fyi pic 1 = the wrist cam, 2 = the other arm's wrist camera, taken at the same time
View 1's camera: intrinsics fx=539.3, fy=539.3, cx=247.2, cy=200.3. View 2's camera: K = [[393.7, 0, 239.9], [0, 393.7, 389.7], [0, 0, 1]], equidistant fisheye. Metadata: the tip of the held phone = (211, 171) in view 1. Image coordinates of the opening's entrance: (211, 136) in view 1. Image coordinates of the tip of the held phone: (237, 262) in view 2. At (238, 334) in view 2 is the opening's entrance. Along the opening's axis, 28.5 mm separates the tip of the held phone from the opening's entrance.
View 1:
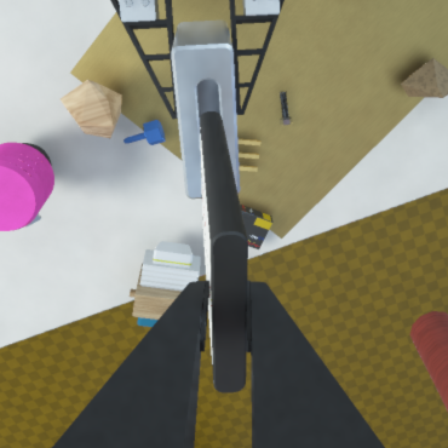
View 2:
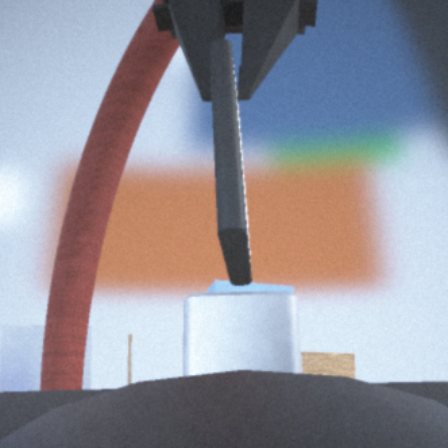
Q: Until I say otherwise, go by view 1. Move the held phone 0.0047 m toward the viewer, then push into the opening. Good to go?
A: No. Tilt the held phone's back end 2° to the left, pivoting on its tip. Roll it 3° anticlockwise, as seen from its back end. Then make that move, and guide it straight in.
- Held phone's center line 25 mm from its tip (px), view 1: (214, 196)
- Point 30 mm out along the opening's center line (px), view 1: (211, 162)
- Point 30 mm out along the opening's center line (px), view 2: (236, 253)
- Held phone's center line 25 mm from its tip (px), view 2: (233, 205)
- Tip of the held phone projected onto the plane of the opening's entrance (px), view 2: (239, 337)
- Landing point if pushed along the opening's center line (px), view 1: (211, 146)
